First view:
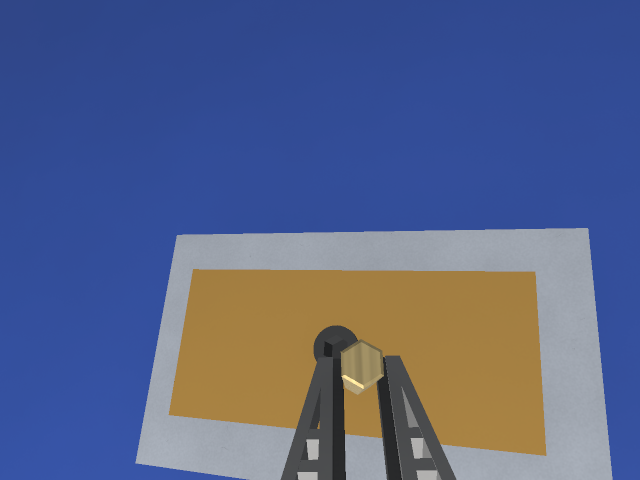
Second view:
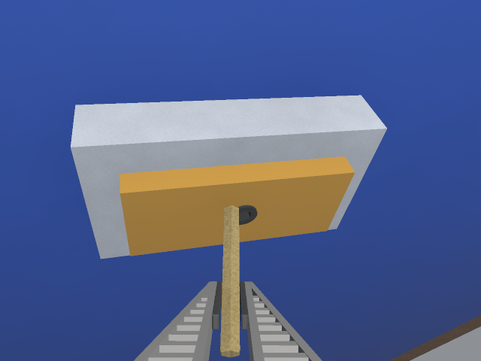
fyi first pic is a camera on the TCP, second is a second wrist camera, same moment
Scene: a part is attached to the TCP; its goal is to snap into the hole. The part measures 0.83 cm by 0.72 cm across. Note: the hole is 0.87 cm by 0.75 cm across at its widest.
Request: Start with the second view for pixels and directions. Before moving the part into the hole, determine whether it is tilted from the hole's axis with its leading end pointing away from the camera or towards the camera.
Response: Away
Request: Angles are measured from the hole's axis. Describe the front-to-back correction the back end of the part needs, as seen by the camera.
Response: Leaning away from the camera
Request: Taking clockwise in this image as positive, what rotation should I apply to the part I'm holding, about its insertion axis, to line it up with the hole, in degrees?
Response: +5.9°
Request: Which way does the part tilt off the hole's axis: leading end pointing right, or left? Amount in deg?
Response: Right, 12.3 deg
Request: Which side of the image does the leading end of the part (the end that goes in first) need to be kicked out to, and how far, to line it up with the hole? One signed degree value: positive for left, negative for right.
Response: 12.3°
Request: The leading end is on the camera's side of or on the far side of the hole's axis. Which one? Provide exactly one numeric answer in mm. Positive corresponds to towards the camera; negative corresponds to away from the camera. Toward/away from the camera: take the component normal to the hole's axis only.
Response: +11.1
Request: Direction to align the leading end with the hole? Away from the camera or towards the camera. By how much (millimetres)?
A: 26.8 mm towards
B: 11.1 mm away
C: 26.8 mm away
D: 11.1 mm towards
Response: B
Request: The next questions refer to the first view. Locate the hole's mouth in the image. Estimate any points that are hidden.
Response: [335, 348]
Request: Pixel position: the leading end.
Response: [357, 380]
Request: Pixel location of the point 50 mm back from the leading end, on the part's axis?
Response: [360, 370]
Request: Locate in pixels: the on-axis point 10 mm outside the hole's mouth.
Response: [327, 344]
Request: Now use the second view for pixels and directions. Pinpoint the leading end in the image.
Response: [231, 209]
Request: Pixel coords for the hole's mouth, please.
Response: [243, 216]
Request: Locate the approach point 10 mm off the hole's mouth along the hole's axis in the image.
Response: [248, 231]
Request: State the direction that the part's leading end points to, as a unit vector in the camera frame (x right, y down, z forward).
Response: [0.00, -0.71, 0.70]
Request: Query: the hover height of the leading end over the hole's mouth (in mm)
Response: 2.2 mm
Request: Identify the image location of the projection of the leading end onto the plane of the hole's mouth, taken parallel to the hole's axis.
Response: [230, 206]
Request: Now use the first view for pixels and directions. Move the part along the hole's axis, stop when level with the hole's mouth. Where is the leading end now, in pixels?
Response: [358, 380]
